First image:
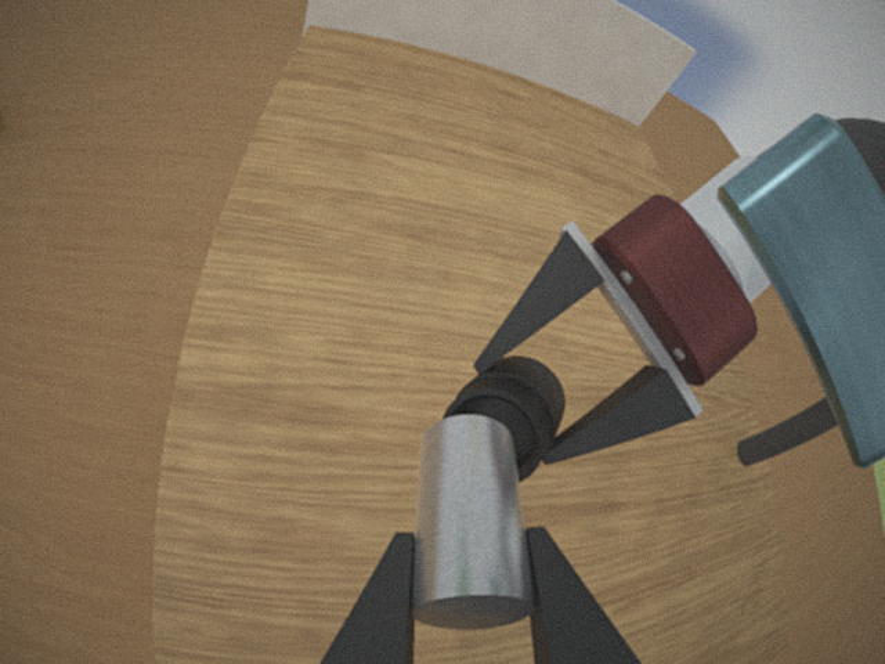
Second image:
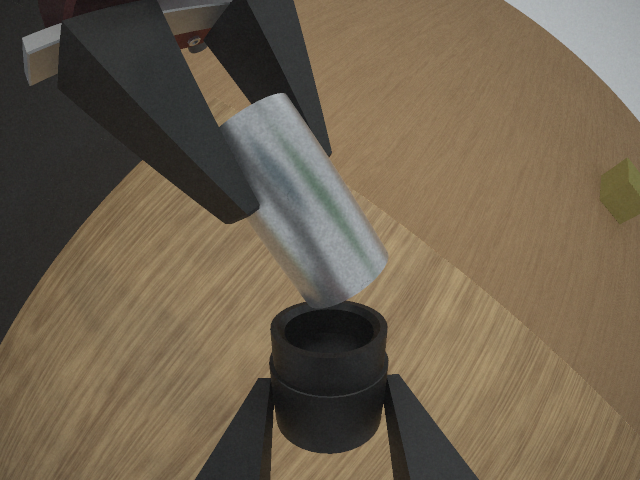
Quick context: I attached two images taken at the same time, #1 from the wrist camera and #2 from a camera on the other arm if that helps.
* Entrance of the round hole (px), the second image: (329, 323)
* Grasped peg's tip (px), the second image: (346, 276)
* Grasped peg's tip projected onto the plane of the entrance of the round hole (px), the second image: (345, 324)
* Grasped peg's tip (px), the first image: (466, 446)
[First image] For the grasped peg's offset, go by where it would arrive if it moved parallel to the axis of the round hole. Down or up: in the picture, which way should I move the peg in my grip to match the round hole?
down
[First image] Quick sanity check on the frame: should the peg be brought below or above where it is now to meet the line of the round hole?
Below
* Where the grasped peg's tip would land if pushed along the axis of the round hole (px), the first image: (483, 426)
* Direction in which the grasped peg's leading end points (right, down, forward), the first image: [0.01, -0.57, 0.82]
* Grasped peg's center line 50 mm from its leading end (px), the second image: (250, 134)
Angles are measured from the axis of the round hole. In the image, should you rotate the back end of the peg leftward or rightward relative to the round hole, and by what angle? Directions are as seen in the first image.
Leftward, 21°
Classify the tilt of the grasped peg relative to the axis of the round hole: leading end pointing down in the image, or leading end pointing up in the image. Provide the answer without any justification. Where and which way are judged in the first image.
Up
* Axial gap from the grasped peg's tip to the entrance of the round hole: 16.8 mm
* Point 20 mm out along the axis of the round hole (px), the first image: (471, 465)
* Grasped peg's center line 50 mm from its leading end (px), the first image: (472, 601)
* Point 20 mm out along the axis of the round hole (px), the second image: (328, 265)
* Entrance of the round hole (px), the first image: (490, 440)
